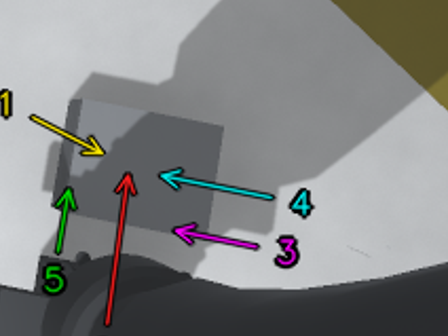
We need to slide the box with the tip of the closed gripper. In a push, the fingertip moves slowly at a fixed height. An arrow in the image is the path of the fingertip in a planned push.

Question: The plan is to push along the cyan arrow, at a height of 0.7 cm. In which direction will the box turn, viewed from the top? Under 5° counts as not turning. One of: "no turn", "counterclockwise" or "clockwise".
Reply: no turn
